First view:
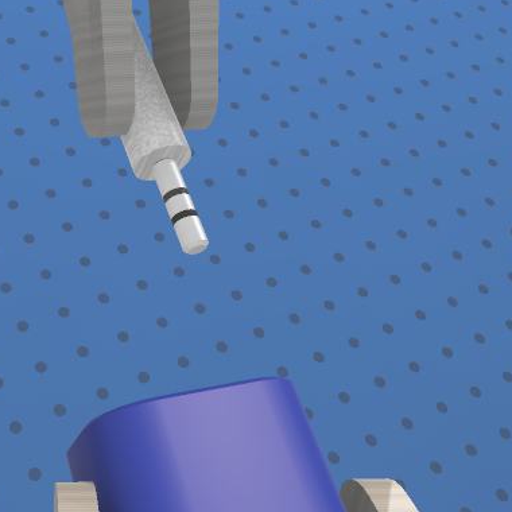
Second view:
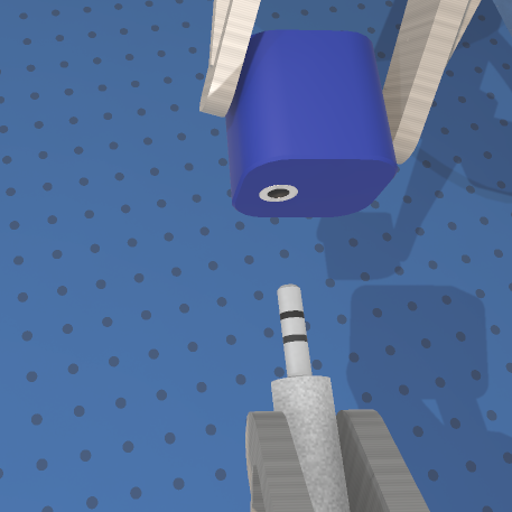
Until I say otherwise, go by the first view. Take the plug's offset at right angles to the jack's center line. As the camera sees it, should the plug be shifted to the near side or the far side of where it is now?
the far side
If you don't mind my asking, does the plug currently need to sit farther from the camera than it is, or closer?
farther
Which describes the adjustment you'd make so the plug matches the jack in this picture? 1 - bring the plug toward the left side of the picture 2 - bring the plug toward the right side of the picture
1
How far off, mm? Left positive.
-5 mm
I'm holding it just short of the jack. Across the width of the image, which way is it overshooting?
To the right.
